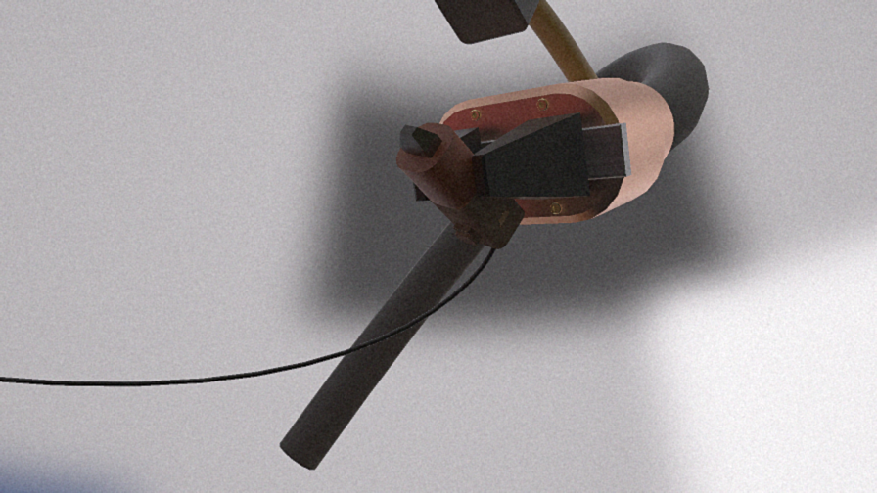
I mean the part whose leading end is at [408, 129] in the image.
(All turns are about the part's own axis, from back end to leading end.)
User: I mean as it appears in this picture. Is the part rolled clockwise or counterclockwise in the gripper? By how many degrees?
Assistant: clockwise, 17°

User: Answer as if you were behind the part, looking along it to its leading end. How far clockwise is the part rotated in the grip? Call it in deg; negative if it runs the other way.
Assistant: -17

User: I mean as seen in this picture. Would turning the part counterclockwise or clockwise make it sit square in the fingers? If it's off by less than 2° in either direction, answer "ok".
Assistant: counterclockwise
